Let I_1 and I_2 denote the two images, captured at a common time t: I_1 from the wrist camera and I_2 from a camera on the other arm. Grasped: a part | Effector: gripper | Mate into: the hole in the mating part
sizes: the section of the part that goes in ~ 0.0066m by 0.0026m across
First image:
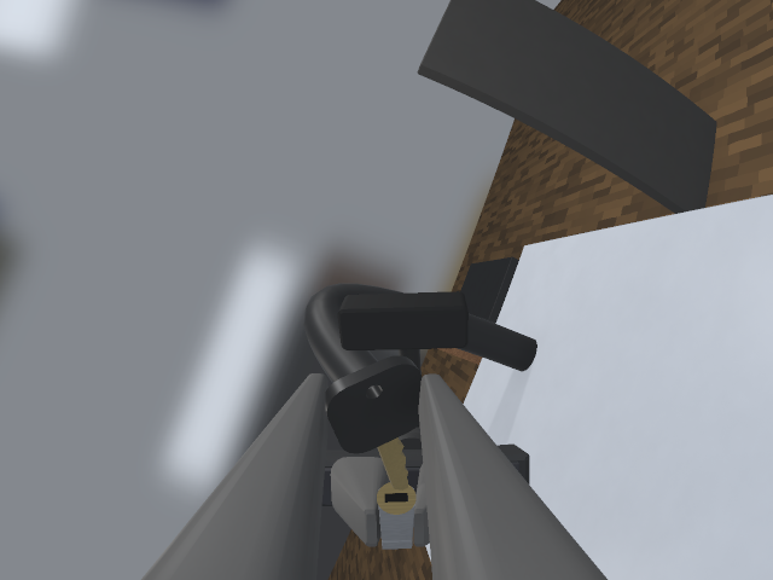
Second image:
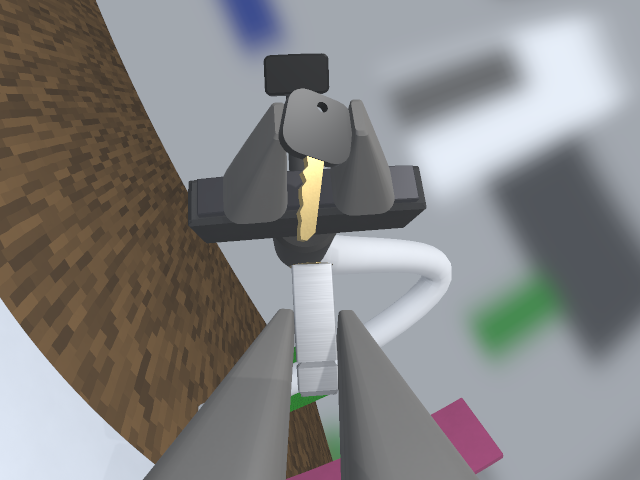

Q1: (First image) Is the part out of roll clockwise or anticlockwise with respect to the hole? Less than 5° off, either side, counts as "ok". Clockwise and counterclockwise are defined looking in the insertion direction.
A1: Anticlockwise
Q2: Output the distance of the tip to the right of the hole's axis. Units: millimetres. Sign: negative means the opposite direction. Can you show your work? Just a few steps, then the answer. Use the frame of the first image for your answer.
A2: Tip at (403, 485), hole at (396, 497)
Gap along the axis ≈ 7.6 mm
Pushed straight in, it lands at (403, 497)
Its miss has a component of 7.1 px to the right
Scale that way ≈ 3.14 px/mm
Offset = 7.1 / 3.14 = 2.3 mm
So: 2.3
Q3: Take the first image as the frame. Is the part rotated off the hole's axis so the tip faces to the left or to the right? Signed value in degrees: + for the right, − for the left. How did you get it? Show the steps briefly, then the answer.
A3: Tip at (403, 485)
50 mm back along its center line: (366, 373)
If it were straight, that would be at (404, 370)
The difference has a component of 38.3 px to the left
At about 4.46 px/mm, that's 38.3 / 4.46 = 8.6 mm
Its rear end leans asin(8.6 / 50) = 10° that way, so its tip points to the right
So: 10
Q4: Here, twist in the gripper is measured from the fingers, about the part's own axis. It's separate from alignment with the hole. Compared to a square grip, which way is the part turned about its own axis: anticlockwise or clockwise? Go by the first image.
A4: Anticlockwise
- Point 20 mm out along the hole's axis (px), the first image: (396, 464)
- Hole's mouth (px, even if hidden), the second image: (311, 266)
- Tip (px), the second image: (302, 240)
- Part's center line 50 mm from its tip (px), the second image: (321, 98)
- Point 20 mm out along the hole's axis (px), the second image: (307, 200)
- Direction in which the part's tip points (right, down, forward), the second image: [-0.12, 0.97, -0.22]
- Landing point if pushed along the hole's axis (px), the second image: (303, 266)
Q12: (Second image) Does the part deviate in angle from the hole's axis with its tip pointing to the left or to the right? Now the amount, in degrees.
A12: Left, 10°
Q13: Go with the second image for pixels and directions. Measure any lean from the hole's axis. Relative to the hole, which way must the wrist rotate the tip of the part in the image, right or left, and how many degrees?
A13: Right, 10 degrees
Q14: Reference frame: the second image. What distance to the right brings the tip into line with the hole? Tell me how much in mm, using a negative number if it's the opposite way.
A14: 2.3
